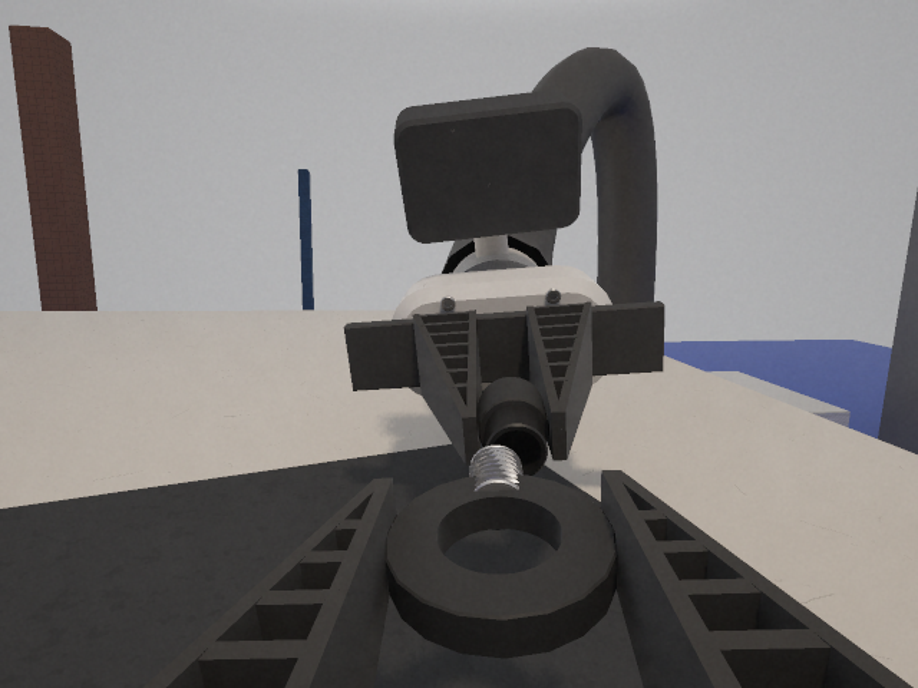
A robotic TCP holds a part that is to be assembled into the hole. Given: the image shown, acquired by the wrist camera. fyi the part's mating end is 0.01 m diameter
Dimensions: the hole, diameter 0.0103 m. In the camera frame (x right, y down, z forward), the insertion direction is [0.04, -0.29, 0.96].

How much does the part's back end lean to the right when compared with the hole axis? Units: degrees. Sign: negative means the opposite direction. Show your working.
Leading end at x=495, y=467
30 mm back along its center line: x=501, y=577
If it were straight, that would be at x=501, y=577
The difference has a component of 0.0 px to the left
At about 7.34 px/mm, that's 0.0 / 7.34 = 0.0 mm
Its back end leans asin(0.0 / 30) = 0° that way
Answer: 0
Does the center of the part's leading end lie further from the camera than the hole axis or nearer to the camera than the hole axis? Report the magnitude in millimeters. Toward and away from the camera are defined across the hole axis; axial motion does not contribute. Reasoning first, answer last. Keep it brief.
Leading end at x=495, y=467, hole at x=516, y=453
Gap along the axis ≈ 11.0 mm
Pushed straight in, it lands at x=494, y=440
Its miss has a component of 14.1 px nearer to the camera
Scale that way ≈ 4.38 px/mm
Offset = 14.1 / 4.38 = 3.2 mm
Answer: nearer, 3.2 mm
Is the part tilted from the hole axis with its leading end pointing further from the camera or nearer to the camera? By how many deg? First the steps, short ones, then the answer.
If it were straight, the part would be seen about 29° from end-on
It's seen about 29° from end-on
Its back end leans 29 - 29 = 0°
Answer: 0°
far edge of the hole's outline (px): x=518, y=475
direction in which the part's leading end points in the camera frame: [0.04, -0.29, 0.96]
